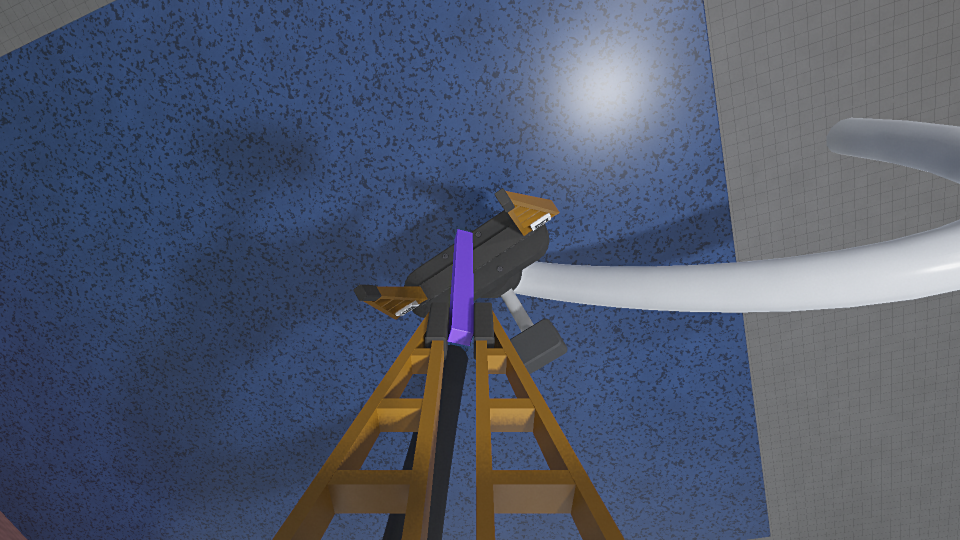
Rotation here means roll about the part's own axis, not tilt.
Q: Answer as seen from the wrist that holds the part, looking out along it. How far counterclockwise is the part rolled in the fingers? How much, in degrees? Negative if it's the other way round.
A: -16.0
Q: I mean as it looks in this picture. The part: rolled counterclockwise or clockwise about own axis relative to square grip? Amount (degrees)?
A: clockwise, 16.0°
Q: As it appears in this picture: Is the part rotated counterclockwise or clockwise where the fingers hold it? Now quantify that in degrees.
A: clockwise, 16.0°
